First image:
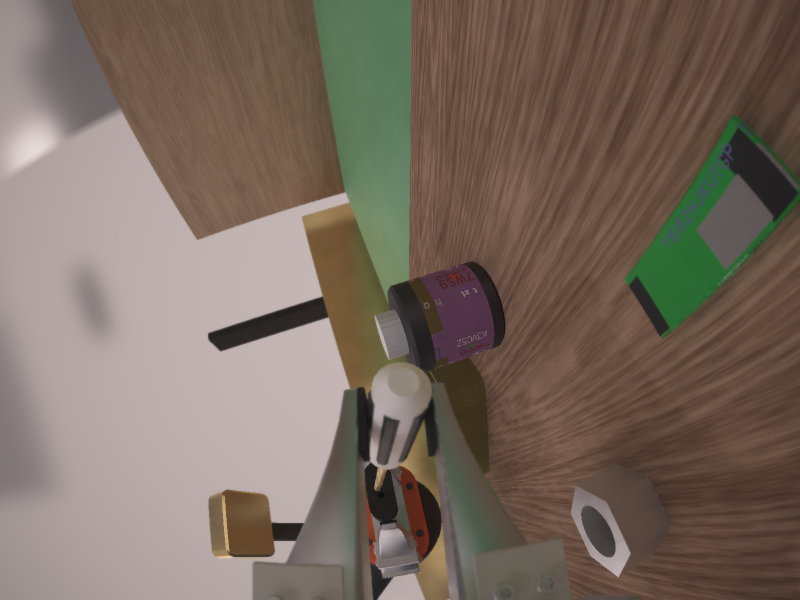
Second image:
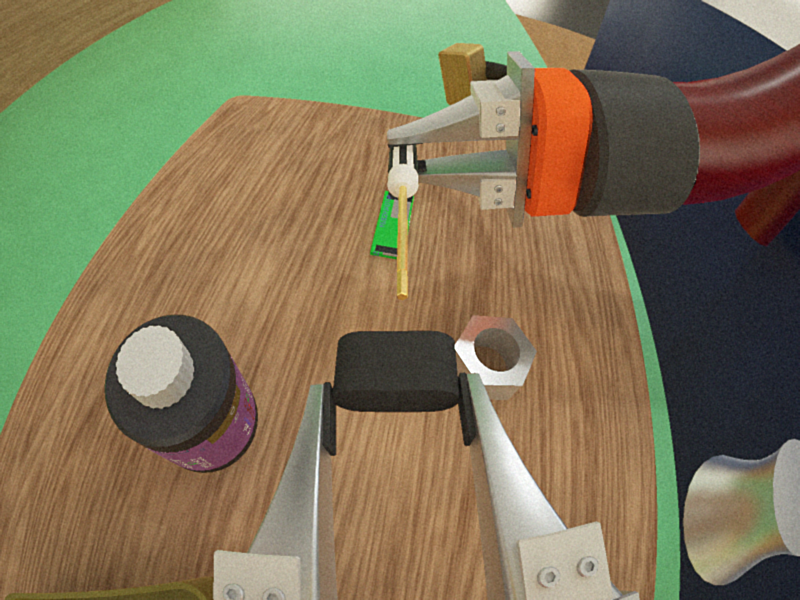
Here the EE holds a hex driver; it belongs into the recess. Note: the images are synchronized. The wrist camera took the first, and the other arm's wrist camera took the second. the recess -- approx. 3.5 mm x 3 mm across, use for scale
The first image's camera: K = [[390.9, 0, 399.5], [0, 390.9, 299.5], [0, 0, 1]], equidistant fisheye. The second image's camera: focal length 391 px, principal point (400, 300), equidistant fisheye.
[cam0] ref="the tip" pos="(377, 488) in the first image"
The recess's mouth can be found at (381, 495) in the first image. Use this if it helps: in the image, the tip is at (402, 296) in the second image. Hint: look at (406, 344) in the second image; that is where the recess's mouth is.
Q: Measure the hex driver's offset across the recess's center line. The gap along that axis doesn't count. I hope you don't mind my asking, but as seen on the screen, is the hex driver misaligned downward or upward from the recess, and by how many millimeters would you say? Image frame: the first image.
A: Upward, 1.0 mm
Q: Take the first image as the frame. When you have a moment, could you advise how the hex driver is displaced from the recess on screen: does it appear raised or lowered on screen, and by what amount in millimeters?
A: Raised, 1.0 mm
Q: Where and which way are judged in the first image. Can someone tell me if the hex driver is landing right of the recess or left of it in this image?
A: It's landing left of it.
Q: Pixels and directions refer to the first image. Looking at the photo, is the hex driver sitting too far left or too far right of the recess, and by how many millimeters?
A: Too far left, 0.8 mm
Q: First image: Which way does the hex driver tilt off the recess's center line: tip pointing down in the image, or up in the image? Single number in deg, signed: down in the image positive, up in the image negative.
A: 1
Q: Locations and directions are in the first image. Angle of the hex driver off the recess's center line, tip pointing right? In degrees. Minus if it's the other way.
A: -6
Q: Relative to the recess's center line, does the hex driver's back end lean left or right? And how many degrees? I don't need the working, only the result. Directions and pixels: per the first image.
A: Right, 6°
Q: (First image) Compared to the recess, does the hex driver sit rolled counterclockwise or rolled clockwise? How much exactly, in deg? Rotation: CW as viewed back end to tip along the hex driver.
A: Can't tell exactly from this view: probably between 11° clockwise and 24° counterclockwise. A closer look or another angle would help.
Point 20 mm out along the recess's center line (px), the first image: (378, 488)
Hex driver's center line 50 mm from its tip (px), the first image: (384, 461)
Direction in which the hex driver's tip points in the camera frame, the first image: [-0.10, 0.62, 0.78]
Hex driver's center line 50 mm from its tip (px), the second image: (402, 202)
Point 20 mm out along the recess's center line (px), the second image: (406, 284)
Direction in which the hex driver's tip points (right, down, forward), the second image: [-0.01, 0.72, -0.70]
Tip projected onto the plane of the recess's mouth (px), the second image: (401, 343)
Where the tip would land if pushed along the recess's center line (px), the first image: (379, 493)
